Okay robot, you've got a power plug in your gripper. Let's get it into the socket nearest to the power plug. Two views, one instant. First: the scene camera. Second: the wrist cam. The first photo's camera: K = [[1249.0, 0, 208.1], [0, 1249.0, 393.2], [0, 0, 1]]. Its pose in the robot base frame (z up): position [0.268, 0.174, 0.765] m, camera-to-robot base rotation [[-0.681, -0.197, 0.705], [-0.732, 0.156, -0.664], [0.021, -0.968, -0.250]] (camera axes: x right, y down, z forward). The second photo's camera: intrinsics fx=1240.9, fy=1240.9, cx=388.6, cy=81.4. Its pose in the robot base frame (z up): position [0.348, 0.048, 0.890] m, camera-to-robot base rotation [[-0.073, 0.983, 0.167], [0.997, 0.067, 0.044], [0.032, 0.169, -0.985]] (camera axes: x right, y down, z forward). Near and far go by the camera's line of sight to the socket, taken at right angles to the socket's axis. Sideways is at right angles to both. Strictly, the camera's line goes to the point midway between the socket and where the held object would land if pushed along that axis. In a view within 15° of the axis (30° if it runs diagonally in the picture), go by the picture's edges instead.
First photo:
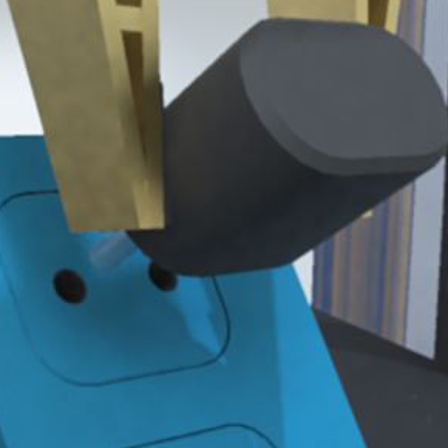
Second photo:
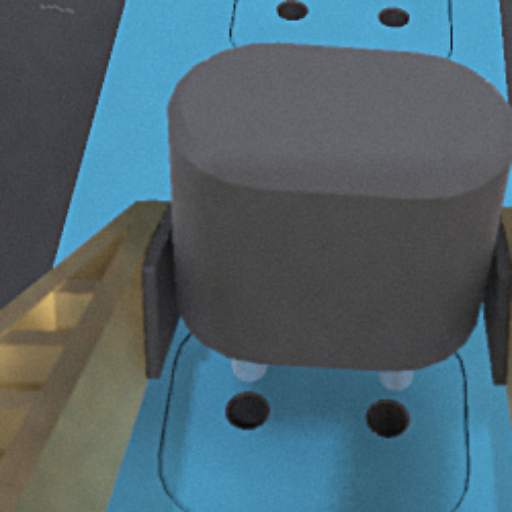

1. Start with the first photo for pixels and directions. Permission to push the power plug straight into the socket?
Yes. It's lined up and straight, so guide it straight in.
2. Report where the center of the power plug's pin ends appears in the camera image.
(149, 255)
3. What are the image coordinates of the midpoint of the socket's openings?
(117, 280)
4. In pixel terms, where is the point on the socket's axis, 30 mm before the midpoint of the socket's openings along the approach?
(230, 192)
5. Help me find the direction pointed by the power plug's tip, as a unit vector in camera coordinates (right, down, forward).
[-0.58, 0.35, 0.73]
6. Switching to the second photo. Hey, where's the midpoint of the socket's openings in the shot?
(318, 414)
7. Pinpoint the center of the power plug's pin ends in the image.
(322, 373)
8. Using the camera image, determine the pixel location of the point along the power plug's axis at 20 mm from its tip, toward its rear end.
(330, 276)
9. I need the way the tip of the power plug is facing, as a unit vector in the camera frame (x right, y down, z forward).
[-0.08, 0.74, 0.67]
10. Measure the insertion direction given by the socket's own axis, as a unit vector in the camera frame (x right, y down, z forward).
[-0.08, 0.74, 0.67]
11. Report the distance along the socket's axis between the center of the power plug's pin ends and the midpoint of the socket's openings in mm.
9.4 mm
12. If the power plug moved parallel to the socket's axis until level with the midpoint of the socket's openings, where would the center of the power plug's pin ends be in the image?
(319, 414)
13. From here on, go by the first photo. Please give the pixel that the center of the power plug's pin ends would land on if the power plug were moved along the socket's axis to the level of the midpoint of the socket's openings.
(116, 280)
